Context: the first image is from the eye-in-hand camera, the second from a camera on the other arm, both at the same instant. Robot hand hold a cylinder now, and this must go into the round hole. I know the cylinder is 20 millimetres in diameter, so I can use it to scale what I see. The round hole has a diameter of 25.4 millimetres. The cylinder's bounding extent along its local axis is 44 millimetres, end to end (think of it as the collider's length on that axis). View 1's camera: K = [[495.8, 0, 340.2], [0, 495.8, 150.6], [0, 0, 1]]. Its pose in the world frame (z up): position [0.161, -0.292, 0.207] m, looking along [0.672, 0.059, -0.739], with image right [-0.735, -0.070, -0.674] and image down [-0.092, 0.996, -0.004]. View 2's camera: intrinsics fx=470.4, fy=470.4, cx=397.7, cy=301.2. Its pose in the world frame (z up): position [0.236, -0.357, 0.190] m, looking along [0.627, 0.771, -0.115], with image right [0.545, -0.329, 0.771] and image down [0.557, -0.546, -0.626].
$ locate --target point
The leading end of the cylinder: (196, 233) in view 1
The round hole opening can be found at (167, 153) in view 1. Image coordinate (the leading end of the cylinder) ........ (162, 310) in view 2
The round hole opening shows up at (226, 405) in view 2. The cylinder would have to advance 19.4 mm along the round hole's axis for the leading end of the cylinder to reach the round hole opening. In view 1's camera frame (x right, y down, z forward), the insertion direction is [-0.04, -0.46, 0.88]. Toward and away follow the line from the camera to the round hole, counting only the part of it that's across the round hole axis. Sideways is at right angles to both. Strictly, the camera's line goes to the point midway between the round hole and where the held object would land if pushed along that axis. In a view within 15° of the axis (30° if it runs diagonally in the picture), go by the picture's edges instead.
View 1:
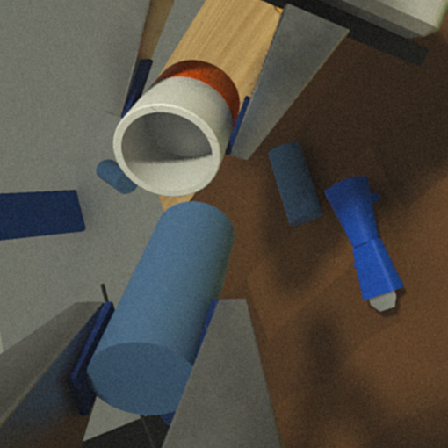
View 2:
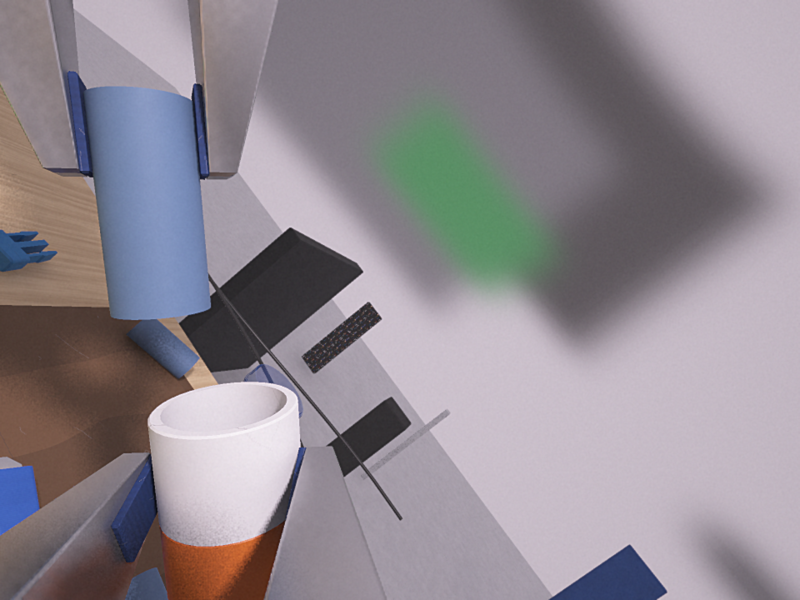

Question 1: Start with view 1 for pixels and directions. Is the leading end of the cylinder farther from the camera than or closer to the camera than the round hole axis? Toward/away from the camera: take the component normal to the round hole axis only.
Farther

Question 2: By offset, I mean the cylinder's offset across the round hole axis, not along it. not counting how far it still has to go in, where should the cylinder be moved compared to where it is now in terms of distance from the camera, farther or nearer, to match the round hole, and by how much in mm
nearer, 7.2 mm

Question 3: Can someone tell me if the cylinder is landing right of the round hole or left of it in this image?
It's landing right of it.

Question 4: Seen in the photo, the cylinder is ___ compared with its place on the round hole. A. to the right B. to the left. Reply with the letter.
A

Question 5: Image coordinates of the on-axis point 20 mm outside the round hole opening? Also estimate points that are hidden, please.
(145, 190)

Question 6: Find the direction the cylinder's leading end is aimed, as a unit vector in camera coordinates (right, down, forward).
[-0.04, -0.46, 0.88]

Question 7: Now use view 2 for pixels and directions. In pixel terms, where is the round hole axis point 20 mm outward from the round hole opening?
(218, 313)

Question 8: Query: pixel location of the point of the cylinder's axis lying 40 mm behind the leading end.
(143, 121)

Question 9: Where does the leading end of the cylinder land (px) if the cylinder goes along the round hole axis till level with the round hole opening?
(171, 393)

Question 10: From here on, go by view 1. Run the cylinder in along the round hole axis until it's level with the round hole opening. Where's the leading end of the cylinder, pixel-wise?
(210, 193)
